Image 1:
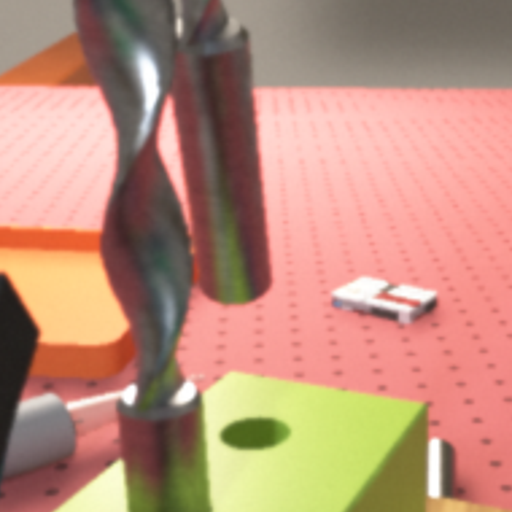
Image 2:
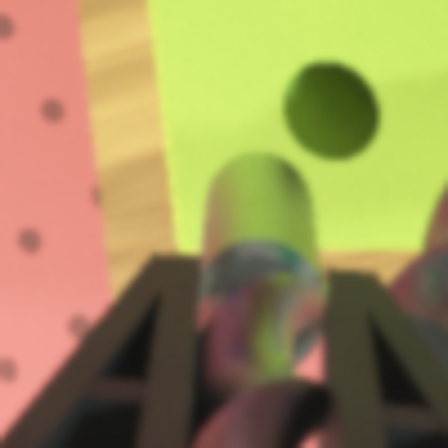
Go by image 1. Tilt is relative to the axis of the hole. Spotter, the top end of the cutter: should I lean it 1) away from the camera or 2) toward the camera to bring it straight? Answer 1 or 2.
1
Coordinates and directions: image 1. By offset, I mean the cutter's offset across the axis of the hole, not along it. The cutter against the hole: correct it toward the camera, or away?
toward the camera
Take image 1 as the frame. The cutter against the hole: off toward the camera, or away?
away
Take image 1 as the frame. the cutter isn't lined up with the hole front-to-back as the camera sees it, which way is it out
back, away from the camera
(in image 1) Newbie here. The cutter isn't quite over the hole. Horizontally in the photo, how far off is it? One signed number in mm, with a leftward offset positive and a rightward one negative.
+1.4 mm
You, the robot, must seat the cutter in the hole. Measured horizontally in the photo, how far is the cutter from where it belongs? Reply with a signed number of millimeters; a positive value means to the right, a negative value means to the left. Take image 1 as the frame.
-1.4 mm
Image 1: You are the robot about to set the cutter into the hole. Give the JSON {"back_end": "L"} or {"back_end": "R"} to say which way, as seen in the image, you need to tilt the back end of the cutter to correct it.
{"back_end": "R"}
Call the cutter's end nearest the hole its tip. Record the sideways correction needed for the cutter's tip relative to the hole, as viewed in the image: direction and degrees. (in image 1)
Left, 3°
